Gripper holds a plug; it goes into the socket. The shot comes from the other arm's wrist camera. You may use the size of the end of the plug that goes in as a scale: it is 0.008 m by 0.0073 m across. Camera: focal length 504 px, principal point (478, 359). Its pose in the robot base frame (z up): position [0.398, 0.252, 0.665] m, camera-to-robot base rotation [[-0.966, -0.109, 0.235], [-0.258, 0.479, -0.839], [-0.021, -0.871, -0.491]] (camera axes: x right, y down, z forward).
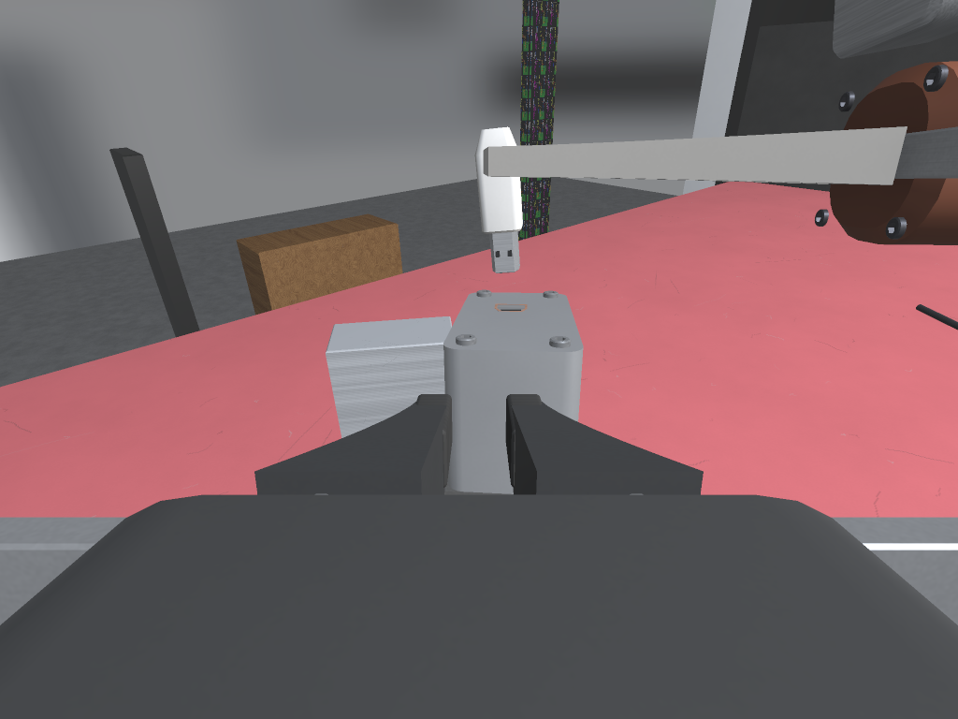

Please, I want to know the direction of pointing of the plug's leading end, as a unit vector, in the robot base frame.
[-0.10, 0.08, -0.99]
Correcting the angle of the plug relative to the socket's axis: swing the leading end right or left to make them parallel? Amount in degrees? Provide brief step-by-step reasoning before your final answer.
Leading end at (506, 270)
30 mm back along its center line: (497, 163)
If it were straight, that would be at (507, 162)
The difference has a component of 9.5 px left
At about 3.6 px/mm, that's 9.5 / 3.6 = 2.6 mm
Its rear end leans asin(2.6 / 30) = 5° that way, so its leading end points right
=> 5° left
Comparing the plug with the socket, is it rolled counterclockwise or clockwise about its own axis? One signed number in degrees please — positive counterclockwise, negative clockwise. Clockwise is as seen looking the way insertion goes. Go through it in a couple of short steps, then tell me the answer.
Across its leading end, its midline runs from (492, 270) to (519, 269)
Matched to the socket, that would run from (492, 271) to (519, 269)
So it's rolled about 2° clockwise
=> -2
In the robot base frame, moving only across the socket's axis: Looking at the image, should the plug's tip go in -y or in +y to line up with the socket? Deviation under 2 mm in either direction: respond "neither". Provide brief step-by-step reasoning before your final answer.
Move right ≈ 1.6 mm, along [-0.98, -0.20, -0.01]
Move away from the camera ≈ 2.6 mm, along [0.20, -0.96, -0.17]
y: 1.6 × -0.2 + 2.6 × -0.96 = -2.8 mm
=> -y
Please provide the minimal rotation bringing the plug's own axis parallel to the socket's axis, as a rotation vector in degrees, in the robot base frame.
[5, -4, -1]
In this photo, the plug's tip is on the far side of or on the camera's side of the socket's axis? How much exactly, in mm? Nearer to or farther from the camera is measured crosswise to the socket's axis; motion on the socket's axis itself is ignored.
2.6 mm to the camera's side
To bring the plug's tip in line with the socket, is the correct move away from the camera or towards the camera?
away
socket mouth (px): (510, 307)
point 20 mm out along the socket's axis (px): (511, 242)
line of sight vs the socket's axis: 76°
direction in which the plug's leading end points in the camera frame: [0.10, 0.91, 0.40]
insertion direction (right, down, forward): [0.01, 0.94, 0.34]
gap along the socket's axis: 12.2 mm
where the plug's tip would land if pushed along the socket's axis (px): (505, 309)
